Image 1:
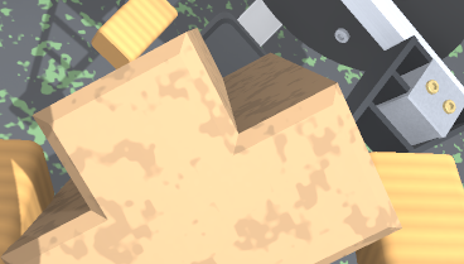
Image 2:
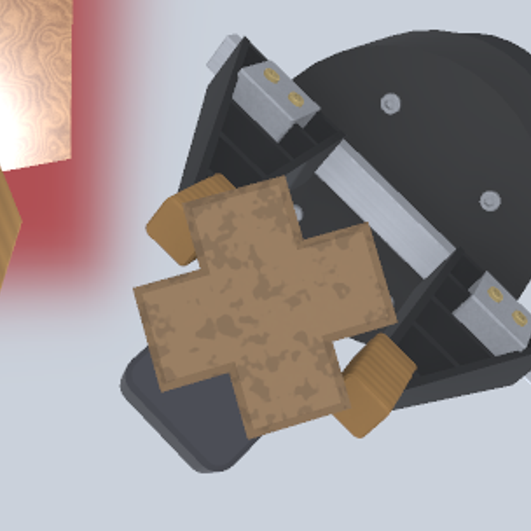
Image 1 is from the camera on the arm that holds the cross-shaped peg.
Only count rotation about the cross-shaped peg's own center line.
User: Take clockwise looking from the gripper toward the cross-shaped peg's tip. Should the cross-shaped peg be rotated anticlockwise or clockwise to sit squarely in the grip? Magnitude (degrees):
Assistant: Clockwise, 30 degrees

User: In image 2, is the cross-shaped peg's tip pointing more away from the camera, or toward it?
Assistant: Toward
